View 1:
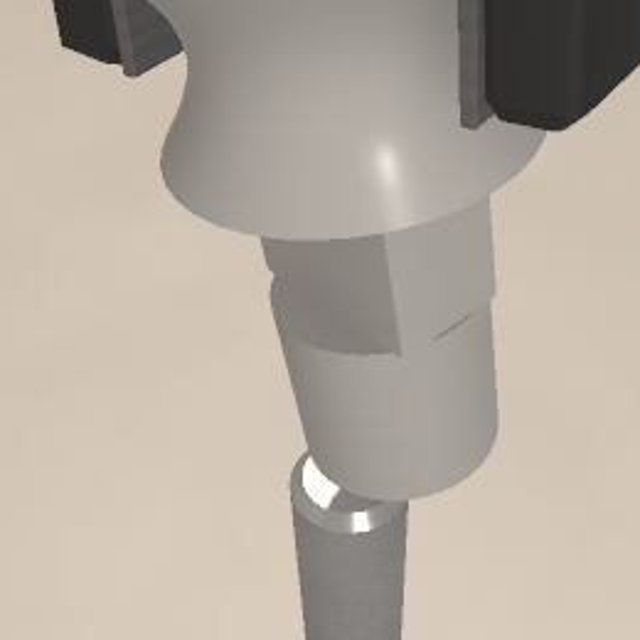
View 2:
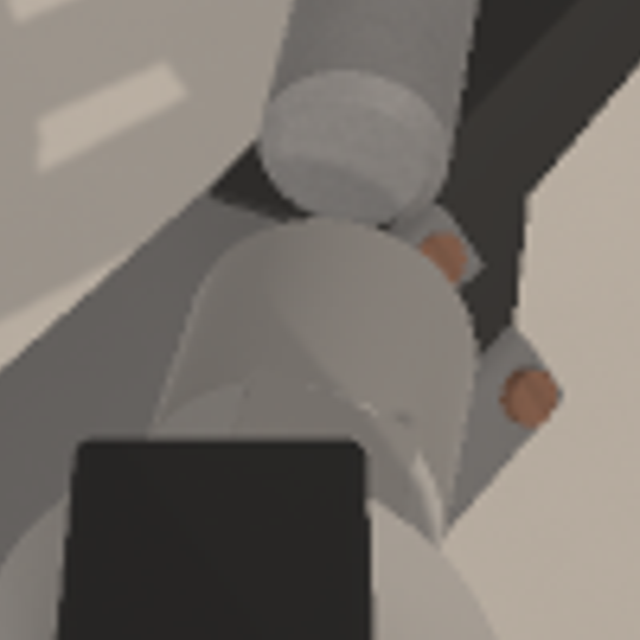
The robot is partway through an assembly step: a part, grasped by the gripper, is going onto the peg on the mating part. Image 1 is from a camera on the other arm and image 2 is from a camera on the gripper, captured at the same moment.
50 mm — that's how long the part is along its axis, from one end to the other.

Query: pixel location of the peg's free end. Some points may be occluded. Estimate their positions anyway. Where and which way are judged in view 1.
x=349, y=474

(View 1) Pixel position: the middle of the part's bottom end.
x=402, y=427

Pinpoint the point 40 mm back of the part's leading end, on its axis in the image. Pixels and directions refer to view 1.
x=335, y=28

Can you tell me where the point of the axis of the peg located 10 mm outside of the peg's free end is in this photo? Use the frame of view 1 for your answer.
x=347, y=410

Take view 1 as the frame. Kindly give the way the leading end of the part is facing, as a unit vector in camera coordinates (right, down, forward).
[0.14, 0.56, 0.81]

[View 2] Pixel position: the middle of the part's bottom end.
x=333, y=342

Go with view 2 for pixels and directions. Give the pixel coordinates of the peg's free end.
x=350, y=162

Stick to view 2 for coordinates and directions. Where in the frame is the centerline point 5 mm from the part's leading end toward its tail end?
x=320, y=388

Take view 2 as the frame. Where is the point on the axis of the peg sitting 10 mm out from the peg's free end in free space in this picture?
x=328, y=265

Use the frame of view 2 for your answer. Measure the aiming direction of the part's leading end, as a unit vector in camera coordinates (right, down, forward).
[0.16, -0.36, 0.92]

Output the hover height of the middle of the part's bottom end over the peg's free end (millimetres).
10.4 mm

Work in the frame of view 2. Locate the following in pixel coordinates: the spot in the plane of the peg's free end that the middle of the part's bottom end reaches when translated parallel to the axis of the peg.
x=356, y=233

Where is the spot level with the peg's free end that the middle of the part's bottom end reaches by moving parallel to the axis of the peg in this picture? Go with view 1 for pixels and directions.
x=399, y=494

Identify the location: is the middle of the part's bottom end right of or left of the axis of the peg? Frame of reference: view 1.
right

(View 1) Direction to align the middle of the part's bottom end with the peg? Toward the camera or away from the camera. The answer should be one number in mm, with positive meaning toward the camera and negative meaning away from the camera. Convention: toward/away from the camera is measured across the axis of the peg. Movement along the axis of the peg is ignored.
-2.4

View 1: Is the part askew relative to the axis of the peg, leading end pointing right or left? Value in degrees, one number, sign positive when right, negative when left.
7.4

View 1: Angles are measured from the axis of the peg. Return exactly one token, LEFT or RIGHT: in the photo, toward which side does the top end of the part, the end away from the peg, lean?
LEFT

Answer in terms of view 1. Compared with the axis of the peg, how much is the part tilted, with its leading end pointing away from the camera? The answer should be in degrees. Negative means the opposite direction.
-3.6

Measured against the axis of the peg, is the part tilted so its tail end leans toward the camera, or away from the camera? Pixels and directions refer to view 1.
away
